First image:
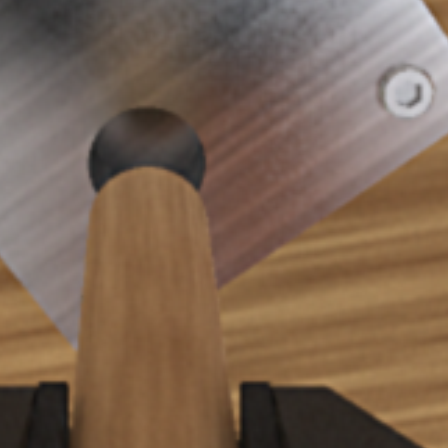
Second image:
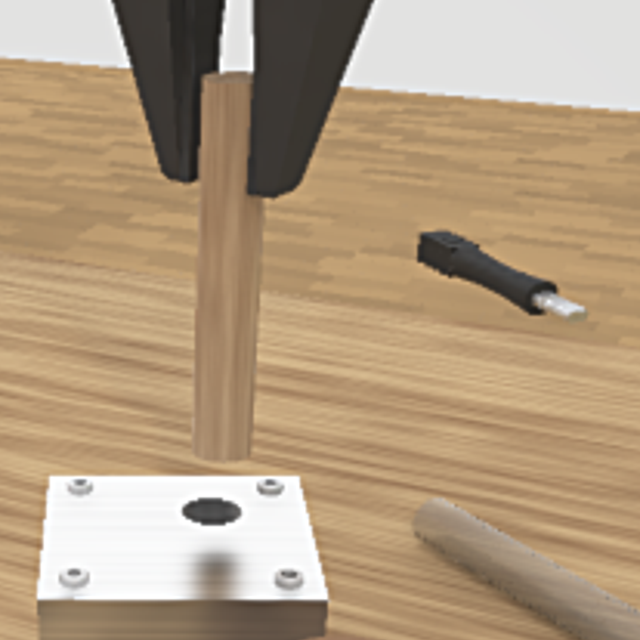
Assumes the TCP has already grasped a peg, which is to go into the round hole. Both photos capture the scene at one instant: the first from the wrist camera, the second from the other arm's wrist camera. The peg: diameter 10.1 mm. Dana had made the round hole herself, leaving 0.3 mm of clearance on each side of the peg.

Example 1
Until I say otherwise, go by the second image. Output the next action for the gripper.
Shift the peg 1.2 mm left and 2.1 mm closer to the camera. Then push it straight in.
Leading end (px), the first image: (147, 224)
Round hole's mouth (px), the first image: (146, 164)
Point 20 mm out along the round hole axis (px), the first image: (146, 231)
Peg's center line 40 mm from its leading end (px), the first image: (152, 415)
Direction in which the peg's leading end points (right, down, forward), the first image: [-0.01, -0.33, 0.95]
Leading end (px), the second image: (221, 450)
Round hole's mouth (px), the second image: (211, 511)
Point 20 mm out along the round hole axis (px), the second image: (216, 402)
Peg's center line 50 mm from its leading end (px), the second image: (233, 146)
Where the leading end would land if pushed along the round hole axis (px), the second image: (219, 506)
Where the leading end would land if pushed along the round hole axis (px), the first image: (147, 189)
